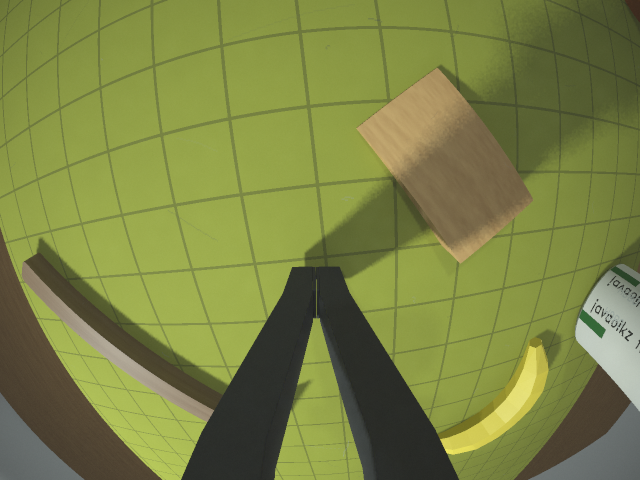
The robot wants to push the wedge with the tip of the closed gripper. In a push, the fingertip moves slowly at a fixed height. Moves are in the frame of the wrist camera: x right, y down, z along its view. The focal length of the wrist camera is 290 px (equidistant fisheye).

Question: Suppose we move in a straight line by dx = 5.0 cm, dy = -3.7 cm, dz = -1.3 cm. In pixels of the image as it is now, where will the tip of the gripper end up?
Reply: [433, 193]

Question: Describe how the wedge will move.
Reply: It slides along with almost no turn.

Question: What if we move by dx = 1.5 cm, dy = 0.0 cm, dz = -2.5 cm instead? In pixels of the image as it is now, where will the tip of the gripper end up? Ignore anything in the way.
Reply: [357, 289]
